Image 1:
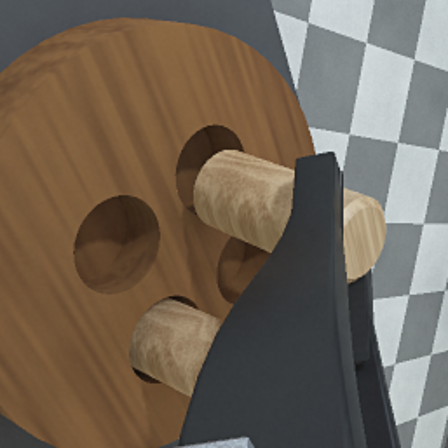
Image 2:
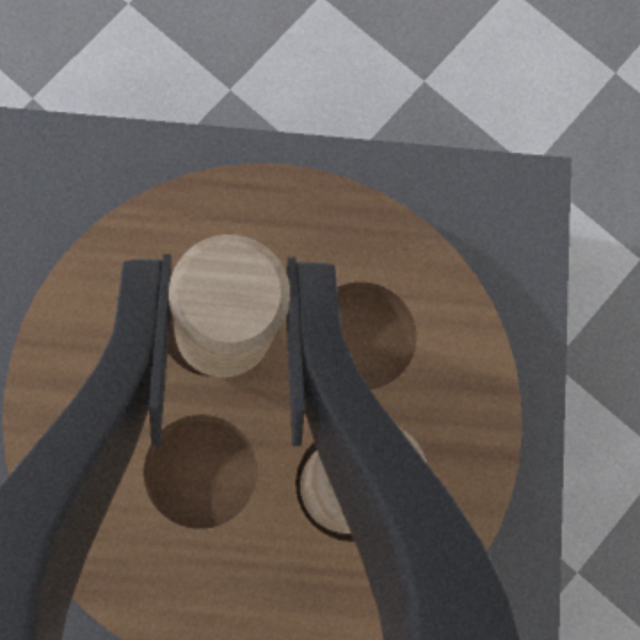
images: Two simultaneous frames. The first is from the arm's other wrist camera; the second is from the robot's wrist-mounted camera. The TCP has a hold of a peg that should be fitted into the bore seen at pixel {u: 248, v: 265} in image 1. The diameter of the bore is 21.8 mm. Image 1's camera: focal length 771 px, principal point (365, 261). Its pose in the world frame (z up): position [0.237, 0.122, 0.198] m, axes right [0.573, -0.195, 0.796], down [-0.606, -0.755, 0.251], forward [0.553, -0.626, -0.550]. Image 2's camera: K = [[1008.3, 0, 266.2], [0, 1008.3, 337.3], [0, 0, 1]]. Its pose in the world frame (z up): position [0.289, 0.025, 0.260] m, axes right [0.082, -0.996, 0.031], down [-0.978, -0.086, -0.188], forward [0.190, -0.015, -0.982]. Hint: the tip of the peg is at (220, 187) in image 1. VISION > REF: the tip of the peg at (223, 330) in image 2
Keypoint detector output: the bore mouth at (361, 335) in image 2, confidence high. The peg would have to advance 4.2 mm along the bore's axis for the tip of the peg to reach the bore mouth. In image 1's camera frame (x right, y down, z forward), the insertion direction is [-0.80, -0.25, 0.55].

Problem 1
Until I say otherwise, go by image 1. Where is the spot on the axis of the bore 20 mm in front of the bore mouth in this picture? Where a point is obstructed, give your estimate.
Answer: (306, 285)
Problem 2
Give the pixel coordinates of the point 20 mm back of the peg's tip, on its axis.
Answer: (281, 211)
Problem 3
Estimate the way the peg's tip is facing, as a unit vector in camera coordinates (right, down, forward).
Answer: [-0.77, -0.32, 0.56]
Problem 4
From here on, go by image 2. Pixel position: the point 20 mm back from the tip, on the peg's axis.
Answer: (226, 314)
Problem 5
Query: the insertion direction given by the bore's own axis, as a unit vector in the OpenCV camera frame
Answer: [-0.03, 0.19, 0.98]
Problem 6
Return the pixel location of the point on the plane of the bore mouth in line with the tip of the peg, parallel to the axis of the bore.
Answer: (223, 334)
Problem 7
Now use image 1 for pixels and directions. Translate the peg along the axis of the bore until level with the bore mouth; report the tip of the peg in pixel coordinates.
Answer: (208, 183)
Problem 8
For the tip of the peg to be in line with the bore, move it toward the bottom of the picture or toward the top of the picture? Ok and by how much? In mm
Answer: 16.1 mm down
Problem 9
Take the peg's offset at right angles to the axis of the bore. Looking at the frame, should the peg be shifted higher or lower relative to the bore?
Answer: Lower
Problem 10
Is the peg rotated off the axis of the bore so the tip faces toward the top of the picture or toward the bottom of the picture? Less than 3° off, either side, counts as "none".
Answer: up
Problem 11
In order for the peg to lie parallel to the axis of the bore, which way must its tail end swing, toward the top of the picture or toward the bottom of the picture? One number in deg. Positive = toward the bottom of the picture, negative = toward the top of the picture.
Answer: -4
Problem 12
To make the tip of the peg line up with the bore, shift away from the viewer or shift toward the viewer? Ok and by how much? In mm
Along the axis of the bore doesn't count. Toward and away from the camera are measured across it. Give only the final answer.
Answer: 22.1 mm away
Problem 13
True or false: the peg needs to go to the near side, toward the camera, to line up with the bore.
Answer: False
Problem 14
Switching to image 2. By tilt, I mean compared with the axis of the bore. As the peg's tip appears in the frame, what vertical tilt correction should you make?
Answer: Tip tilted down
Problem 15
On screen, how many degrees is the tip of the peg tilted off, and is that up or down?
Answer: 4°, up
